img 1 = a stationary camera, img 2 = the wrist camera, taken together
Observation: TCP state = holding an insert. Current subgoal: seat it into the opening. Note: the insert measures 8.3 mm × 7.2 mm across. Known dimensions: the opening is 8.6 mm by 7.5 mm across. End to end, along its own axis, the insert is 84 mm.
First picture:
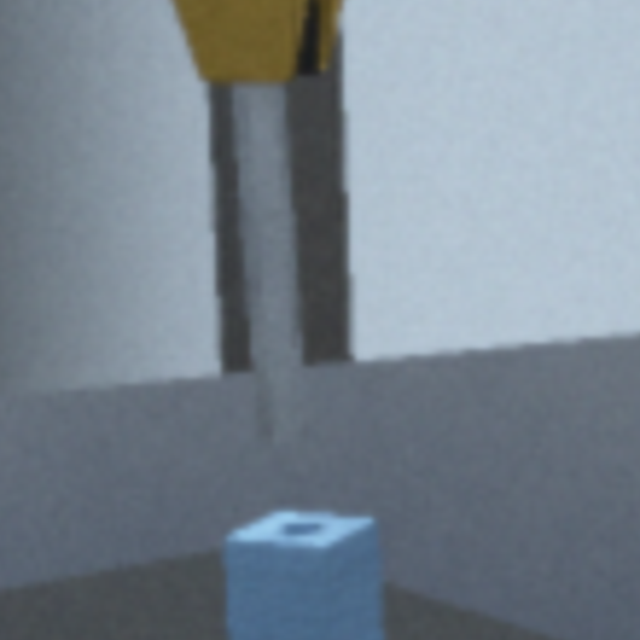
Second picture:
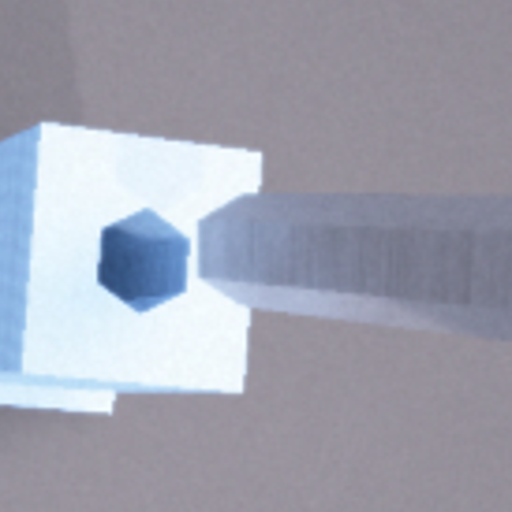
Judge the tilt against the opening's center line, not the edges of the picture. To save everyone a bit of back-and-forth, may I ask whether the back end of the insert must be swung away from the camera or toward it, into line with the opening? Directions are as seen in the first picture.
Toward
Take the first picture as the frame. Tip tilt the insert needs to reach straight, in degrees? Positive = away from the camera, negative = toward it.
+7°
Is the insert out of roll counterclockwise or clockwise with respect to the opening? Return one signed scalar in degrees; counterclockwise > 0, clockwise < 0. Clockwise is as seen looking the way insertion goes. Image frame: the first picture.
5
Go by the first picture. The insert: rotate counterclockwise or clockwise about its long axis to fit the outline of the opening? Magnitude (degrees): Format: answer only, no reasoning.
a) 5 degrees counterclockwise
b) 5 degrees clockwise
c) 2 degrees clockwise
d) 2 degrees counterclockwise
b
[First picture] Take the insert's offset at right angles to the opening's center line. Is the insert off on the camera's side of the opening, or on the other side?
the other side
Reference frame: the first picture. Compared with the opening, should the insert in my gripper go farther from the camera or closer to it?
It should go closer to the camera.
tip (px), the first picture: (283, 441)
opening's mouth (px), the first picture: (301, 528)
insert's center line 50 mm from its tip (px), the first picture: (260, 129)
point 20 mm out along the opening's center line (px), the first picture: (297, 407)
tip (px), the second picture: (241, 249)
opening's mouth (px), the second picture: (144, 260)
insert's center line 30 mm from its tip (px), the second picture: (459, 264)
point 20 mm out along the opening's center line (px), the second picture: (234, 243)
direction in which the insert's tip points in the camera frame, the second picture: [-0.43, -0.12, 0.89]
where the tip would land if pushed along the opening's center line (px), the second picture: (176, 261)
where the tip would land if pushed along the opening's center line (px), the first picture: (286, 528)
